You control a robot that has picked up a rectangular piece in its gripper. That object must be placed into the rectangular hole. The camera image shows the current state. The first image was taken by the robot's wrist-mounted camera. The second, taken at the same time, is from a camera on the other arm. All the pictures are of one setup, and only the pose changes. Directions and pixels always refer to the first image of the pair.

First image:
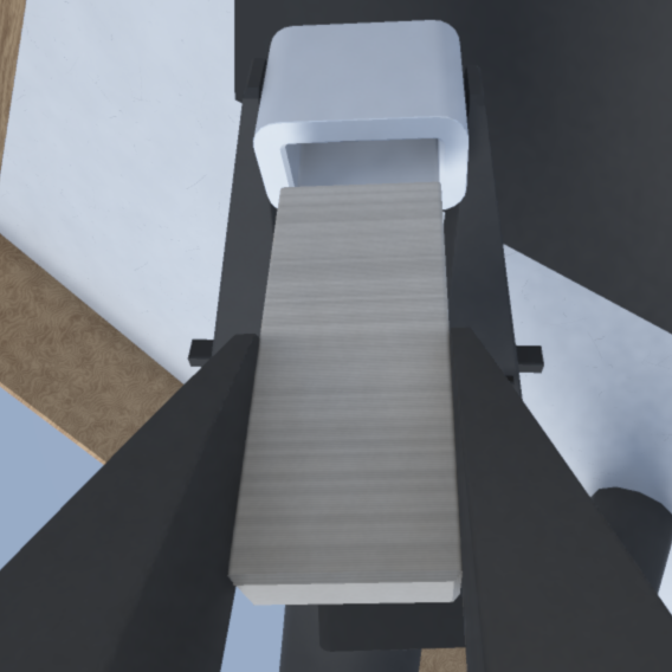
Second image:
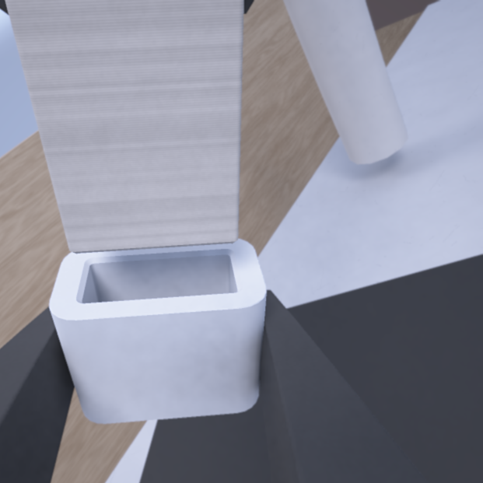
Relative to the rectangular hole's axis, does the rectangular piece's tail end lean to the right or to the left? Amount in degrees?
0°
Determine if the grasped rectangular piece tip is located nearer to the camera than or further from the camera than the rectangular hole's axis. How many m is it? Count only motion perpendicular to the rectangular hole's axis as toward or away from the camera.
0.0000 m
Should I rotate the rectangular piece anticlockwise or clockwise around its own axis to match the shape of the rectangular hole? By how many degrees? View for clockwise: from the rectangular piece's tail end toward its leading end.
0°
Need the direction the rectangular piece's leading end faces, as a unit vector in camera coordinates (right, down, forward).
[-0.01, -0.83, 0.56]

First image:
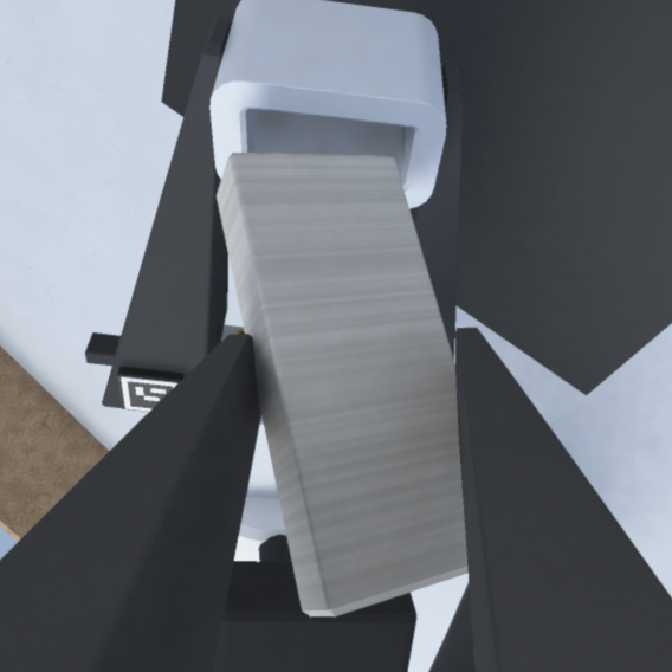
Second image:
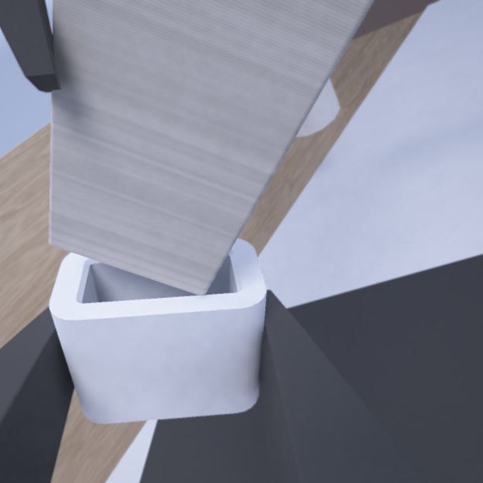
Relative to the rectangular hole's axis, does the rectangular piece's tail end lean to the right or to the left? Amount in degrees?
right, 18°
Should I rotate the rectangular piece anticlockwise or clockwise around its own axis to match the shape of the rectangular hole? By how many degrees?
anticlockwise, 13°
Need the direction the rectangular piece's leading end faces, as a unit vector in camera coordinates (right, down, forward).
[-0.26, -0.93, 0.27]

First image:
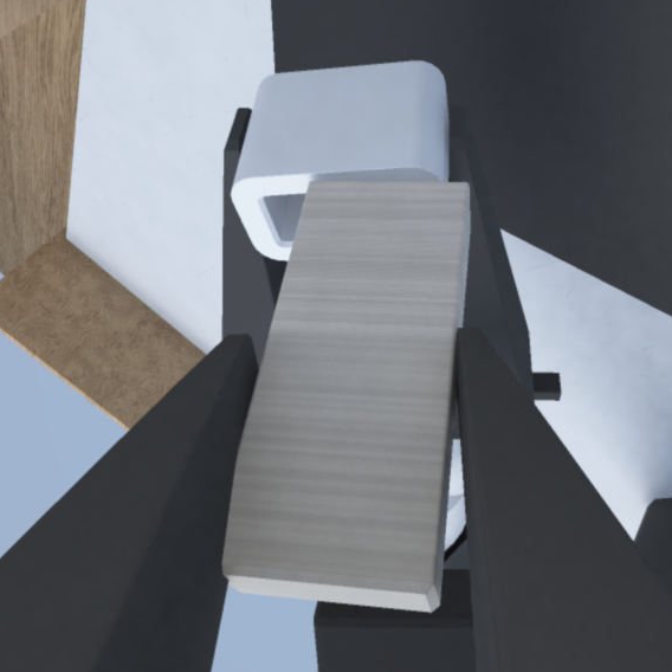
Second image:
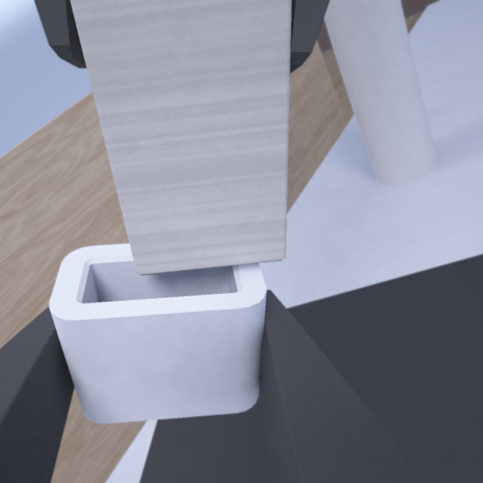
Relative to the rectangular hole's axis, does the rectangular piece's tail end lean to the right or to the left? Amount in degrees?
left, 4°
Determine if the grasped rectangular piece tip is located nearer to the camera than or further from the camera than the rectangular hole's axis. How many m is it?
nearer, 0.0079 m
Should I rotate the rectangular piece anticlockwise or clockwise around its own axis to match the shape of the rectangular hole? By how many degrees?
anticlockwise, 2°
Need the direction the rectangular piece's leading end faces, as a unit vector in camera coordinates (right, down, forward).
[0.11, -0.84, 0.53]

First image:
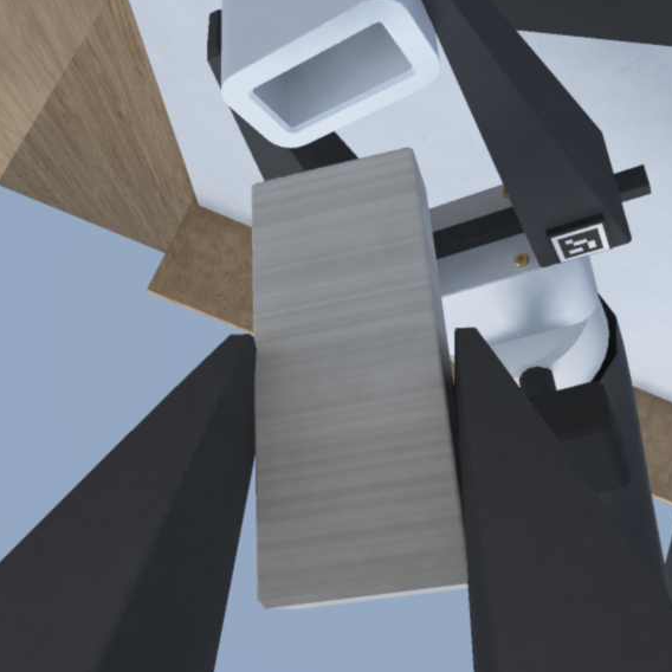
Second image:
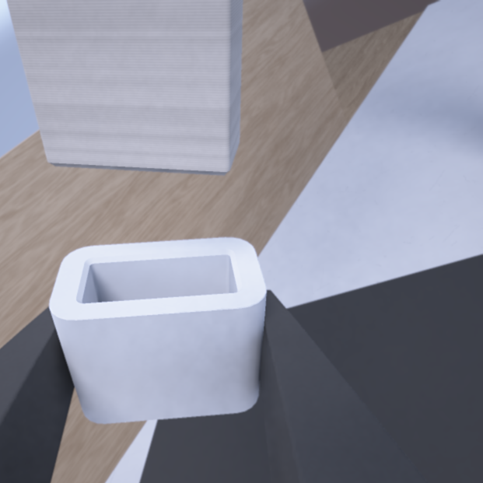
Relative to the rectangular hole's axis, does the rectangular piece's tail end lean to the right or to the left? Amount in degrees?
0°
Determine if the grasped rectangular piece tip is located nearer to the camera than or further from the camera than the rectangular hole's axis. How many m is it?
0.0000 m
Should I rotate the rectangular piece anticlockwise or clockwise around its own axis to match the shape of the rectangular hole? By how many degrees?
anticlockwise, 15°
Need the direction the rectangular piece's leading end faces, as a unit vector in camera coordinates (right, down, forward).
[-0.10, -0.91, 0.40]

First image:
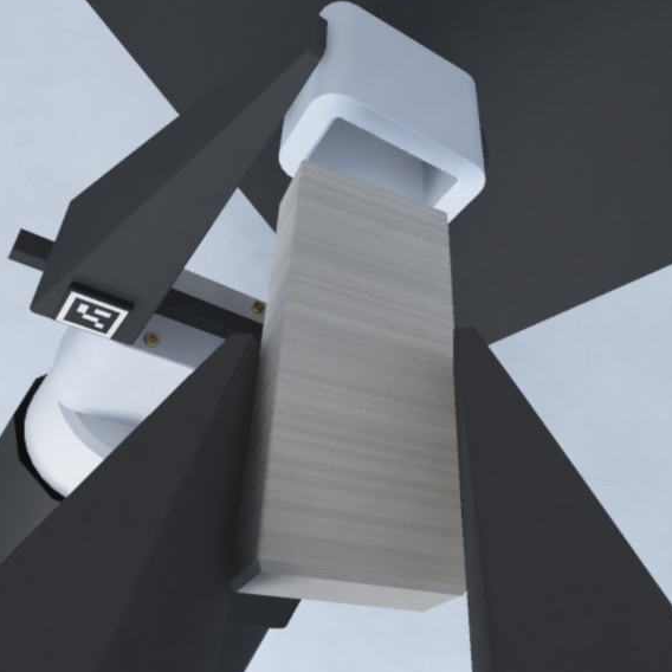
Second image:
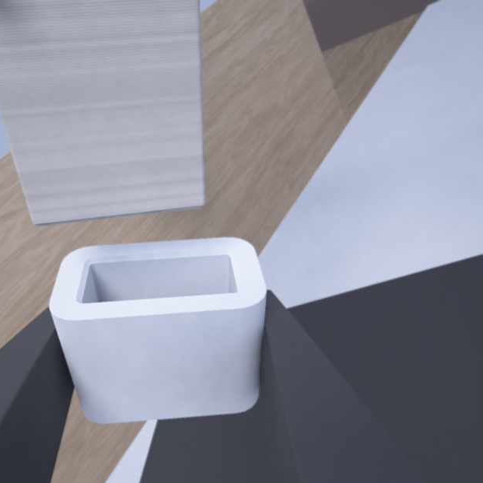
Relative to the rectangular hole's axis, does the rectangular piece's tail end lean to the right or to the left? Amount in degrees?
0°
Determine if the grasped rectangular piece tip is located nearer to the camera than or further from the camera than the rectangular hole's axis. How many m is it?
nearer, 0.0057 m
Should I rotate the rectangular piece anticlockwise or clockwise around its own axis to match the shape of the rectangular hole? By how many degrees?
clockwise, 6°
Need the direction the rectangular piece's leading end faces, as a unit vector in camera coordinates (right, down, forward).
[-0.01, -0.83, 0.56]
